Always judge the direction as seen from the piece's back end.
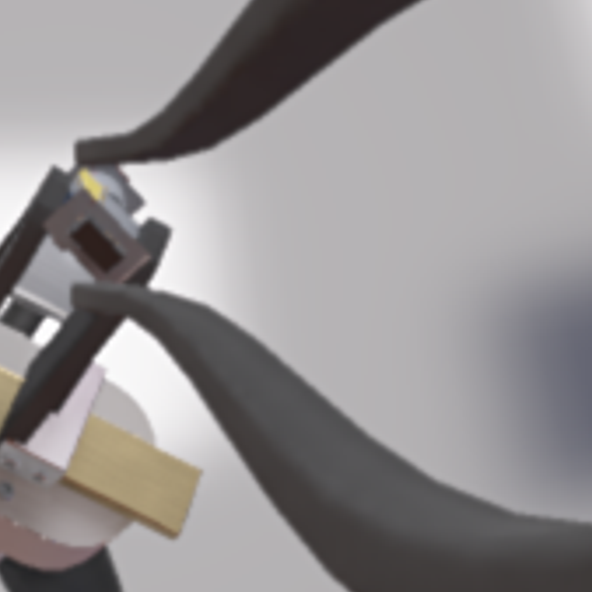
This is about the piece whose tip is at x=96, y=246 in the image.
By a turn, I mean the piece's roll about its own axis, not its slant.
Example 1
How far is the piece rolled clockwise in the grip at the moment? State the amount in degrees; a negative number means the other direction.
-19
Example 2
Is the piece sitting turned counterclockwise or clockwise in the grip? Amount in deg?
counterclockwise, 19°
